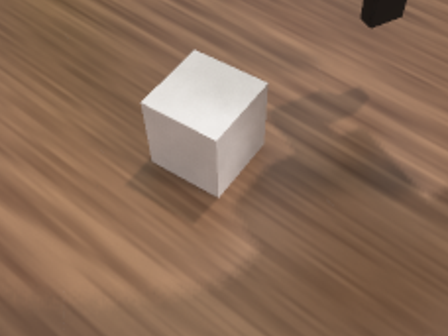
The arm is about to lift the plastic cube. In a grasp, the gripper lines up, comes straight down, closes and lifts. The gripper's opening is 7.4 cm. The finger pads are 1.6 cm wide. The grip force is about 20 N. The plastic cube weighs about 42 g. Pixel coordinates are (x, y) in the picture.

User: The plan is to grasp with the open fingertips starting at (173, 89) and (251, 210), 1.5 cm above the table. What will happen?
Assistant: It's held firmly, and lifts cleanly.
